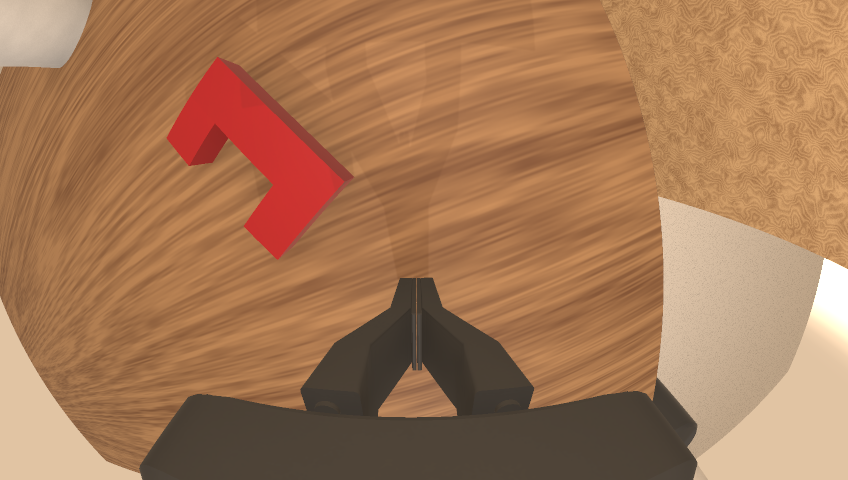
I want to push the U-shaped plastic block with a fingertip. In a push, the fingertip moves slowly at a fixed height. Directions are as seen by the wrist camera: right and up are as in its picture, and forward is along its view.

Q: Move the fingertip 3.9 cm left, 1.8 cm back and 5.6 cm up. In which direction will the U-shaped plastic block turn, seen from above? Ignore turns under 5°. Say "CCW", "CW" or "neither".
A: CCW

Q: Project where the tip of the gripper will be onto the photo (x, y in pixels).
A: (306, 154)

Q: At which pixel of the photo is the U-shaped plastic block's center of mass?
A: (256, 147)

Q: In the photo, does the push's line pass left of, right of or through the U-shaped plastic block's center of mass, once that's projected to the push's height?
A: Right of it
